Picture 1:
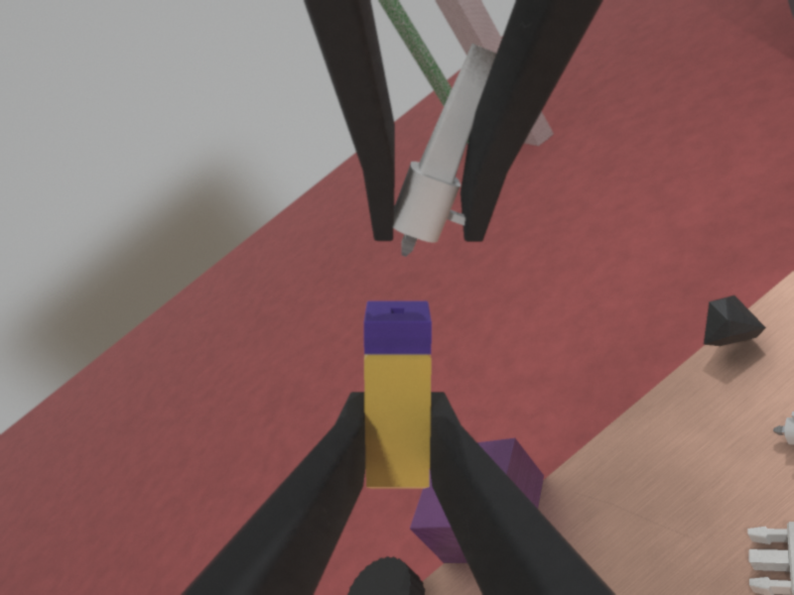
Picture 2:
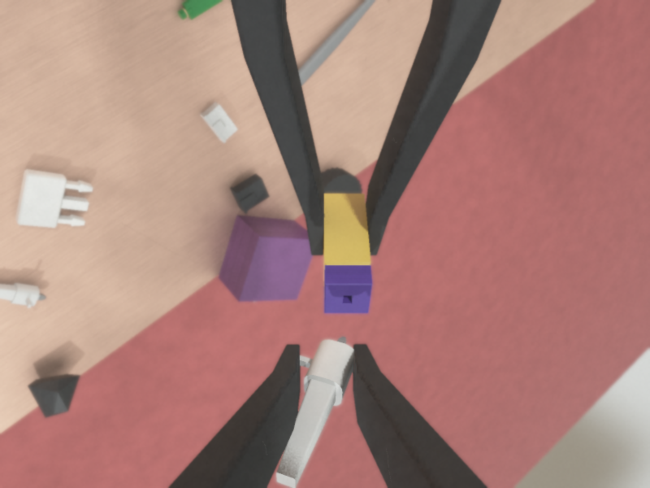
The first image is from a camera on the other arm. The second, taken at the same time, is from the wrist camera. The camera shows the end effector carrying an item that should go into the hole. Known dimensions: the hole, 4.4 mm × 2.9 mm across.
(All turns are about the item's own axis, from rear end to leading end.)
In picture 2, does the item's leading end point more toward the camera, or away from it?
Away

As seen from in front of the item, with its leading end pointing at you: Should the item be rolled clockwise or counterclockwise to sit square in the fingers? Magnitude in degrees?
1° clockwise
